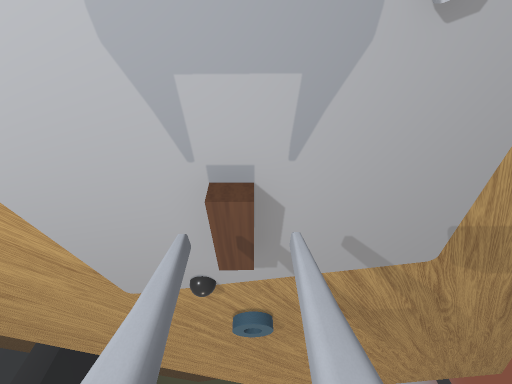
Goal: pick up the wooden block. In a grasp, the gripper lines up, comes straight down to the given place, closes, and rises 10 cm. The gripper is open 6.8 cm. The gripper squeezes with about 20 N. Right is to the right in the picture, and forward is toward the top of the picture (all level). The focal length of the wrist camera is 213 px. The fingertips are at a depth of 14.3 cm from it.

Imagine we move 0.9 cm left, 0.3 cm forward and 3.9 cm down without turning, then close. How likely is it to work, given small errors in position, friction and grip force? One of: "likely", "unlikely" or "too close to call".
likely

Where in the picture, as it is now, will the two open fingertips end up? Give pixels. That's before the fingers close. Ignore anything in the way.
(187, 197) and (272, 196)
